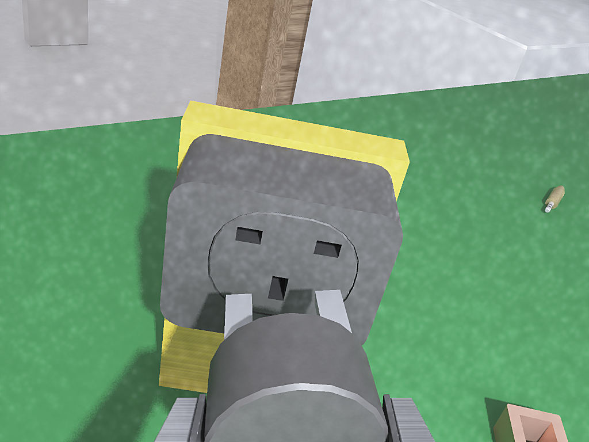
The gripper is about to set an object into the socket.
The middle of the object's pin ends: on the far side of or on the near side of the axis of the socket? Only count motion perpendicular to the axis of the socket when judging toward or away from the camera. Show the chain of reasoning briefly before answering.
Leading end at (283, 328), socket at (282, 268)
Gap along the axis ≈ 21.0 mm
Pushed straight in, it lands at (287, 276)
Its miss has a component of 7.2 px to the far side
Scale that way ≈ 2.73 px/mm
Offset = 7.2 / 2.73 = 2.6 mm
=> Far side

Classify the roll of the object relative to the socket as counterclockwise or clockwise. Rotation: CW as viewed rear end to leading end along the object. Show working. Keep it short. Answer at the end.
Across its leading end, its midline runs from (228, 331) to (338, 326)
Matched to the socket, that would run from (228, 323) to (337, 334)
So it's rolled about 10° counterclockwise
=> Counterclockwise

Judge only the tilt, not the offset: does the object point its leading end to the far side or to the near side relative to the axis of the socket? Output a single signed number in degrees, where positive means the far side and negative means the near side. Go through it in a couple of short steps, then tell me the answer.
If it were straight, the object would be seen about 45° from end-on
It's seen about 37° from end-on
Its rear end leans 45 - 37 = 8° to the near side, so its leading end points to the far side
=> +8

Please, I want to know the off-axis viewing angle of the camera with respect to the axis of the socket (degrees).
39°

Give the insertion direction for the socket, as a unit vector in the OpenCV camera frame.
[0.04, -0.56, 0.83]

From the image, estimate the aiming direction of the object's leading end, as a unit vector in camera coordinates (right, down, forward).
[-0.08, -0.45, 0.89]
